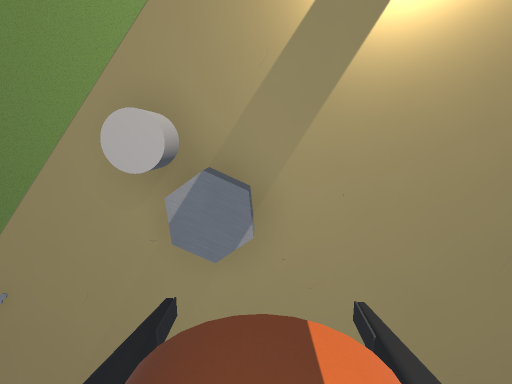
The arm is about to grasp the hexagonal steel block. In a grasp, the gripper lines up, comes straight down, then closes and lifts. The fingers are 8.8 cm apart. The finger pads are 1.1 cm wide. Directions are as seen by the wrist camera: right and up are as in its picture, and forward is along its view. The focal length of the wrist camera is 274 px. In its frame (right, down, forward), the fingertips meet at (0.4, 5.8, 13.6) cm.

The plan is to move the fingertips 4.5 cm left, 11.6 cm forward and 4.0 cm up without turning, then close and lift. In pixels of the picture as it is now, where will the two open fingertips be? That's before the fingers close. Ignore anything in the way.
(165, 211) and (259, 212)

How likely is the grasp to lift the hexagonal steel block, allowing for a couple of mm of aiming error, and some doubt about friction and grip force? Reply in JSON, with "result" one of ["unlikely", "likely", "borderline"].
{"result": "likely"}

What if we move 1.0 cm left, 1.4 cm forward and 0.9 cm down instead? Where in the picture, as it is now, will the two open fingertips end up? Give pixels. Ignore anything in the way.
(166, 312) and (325, 315)

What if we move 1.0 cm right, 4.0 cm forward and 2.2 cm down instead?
(210, 315) and (346, 318)
